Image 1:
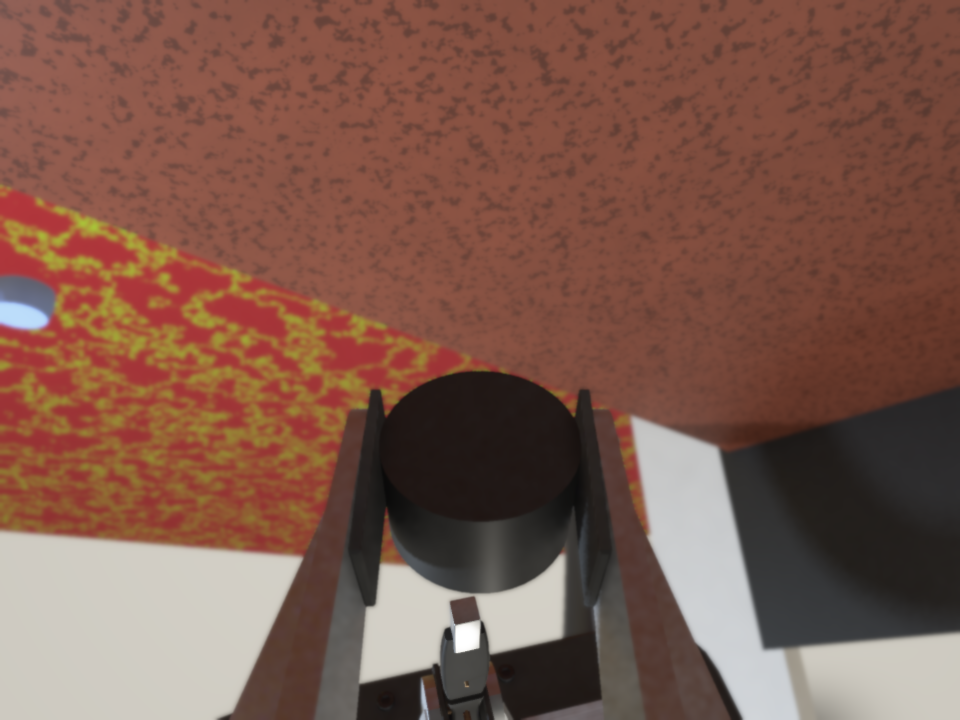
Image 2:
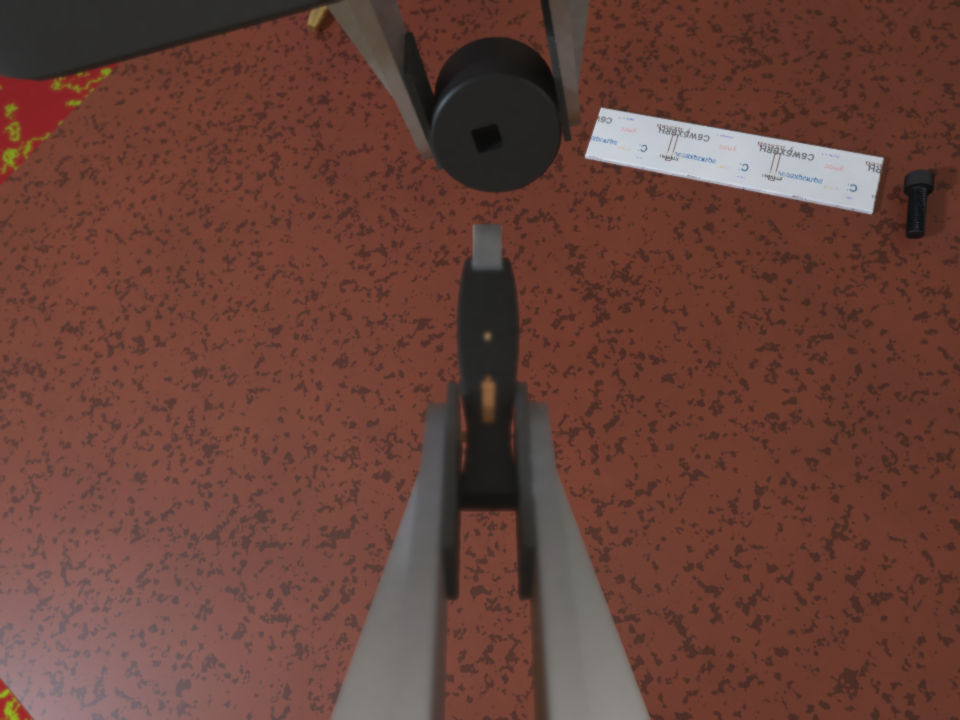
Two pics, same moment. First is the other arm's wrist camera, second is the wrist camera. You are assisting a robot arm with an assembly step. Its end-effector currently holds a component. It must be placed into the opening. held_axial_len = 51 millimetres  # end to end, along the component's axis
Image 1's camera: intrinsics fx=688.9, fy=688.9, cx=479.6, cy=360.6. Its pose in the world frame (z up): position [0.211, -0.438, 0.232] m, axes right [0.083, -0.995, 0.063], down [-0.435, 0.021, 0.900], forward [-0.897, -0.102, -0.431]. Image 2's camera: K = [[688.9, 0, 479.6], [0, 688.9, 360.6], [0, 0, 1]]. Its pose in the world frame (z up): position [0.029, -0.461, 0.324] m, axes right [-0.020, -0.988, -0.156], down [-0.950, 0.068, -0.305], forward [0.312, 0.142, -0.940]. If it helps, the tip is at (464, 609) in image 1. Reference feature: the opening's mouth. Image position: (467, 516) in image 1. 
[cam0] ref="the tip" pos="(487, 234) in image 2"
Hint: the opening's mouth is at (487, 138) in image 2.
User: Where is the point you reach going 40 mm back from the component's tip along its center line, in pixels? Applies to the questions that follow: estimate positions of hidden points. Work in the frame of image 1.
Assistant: (464, 703)

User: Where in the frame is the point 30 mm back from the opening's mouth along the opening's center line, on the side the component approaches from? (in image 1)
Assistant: (468, 622)

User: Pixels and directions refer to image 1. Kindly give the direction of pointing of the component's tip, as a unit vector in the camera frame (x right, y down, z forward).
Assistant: [0.02, -0.74, -0.68]

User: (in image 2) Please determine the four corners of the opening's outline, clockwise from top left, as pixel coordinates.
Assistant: (470, 130), (496, 122), (504, 146), (478, 153)

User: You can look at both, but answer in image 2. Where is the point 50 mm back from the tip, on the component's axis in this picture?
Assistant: (489, 493)

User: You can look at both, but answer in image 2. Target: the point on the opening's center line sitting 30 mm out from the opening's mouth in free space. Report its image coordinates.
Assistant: (488, 233)

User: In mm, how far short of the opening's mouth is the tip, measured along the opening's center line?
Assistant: 28.3 mm

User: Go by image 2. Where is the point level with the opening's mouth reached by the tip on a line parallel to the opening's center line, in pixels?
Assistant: (486, 145)

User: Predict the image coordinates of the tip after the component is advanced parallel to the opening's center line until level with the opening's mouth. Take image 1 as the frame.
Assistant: (463, 508)

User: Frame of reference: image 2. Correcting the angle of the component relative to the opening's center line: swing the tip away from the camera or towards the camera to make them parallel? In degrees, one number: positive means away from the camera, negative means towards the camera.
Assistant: 1

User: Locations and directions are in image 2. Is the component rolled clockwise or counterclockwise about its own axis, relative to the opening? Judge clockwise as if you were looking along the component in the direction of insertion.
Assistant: clockwise

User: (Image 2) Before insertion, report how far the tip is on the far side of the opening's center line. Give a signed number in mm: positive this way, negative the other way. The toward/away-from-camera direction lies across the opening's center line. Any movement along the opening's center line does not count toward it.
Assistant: 1.4

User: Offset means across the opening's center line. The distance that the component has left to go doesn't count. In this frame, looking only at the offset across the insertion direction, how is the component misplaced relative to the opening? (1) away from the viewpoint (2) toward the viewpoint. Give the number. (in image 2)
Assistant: 1

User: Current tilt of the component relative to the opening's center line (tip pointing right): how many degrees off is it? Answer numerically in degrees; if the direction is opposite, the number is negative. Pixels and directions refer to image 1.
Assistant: 1
